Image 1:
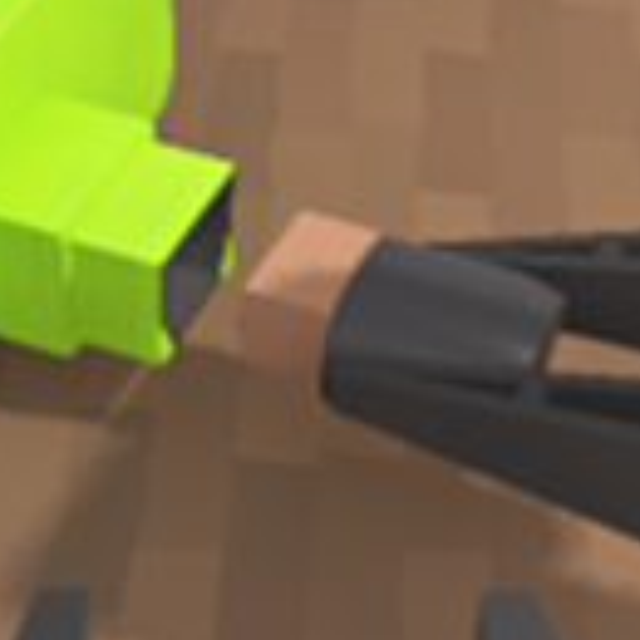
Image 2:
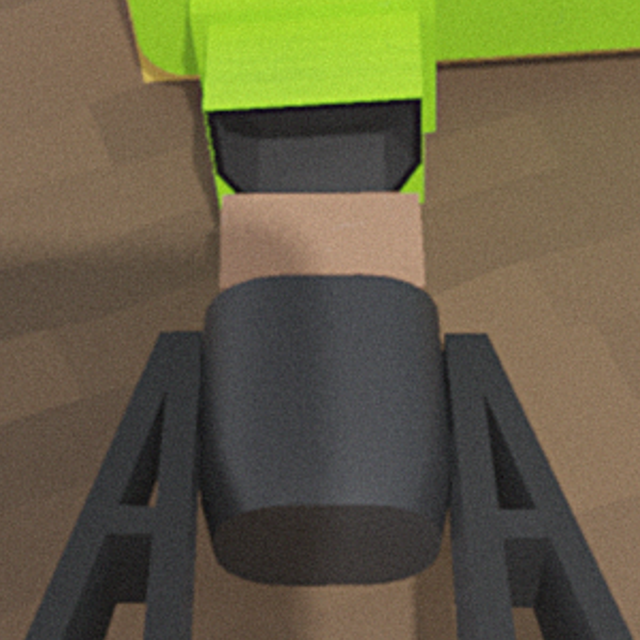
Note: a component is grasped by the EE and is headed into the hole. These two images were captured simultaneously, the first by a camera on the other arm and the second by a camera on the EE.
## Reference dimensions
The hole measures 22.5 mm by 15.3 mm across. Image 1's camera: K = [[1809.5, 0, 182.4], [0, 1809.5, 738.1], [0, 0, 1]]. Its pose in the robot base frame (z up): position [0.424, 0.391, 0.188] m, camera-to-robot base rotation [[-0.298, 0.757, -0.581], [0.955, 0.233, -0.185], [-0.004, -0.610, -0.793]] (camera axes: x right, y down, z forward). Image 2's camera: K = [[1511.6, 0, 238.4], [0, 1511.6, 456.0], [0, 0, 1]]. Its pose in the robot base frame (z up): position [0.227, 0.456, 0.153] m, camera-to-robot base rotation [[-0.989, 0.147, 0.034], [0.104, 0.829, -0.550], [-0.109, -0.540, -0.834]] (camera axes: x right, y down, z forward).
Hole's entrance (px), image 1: [197, 265]
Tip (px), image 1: [267, 291]
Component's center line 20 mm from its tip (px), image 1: [397, 331]
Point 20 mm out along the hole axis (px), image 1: [325, 302]
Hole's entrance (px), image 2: [317, 157]
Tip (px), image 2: [318, 234]
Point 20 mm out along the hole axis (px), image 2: [317, 289]
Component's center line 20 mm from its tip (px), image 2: [322, 378]
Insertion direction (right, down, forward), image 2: [0.03, -0.84, 0.54]
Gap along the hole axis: 11.0 mm
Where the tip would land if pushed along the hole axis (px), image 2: [318, 164]
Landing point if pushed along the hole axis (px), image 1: [197, 271]
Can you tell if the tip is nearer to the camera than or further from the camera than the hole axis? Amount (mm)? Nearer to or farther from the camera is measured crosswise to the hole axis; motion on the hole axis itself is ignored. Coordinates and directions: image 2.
1.1 mm further
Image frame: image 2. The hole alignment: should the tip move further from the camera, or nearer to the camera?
Nearer
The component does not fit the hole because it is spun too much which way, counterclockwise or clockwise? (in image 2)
clockwise
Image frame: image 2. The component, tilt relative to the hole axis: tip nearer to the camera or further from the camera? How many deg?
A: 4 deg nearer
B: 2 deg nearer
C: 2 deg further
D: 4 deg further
B
